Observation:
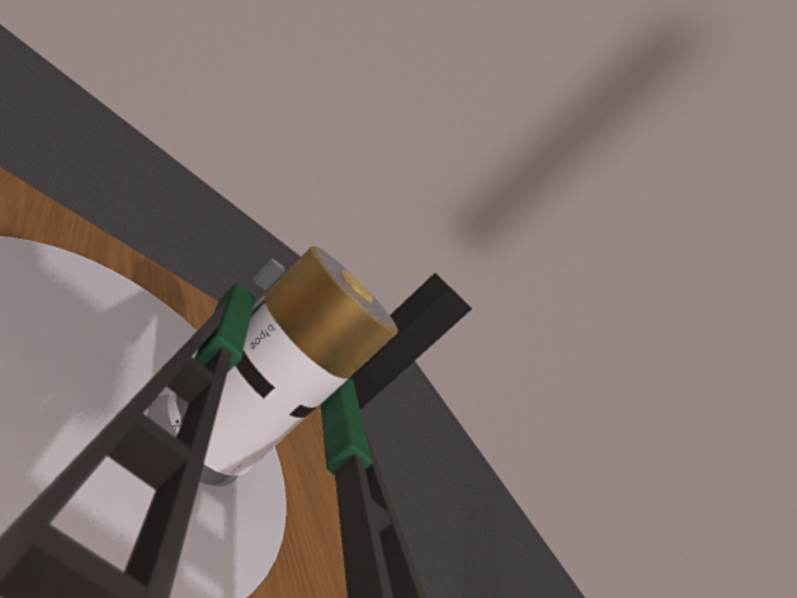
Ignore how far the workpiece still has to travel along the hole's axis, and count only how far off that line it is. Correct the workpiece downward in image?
No
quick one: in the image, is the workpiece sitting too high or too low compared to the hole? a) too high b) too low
b
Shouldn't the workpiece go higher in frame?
Yes
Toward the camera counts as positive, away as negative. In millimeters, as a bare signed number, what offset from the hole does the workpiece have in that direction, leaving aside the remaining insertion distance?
7
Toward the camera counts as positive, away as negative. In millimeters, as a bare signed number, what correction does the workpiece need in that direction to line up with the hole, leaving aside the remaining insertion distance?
-7
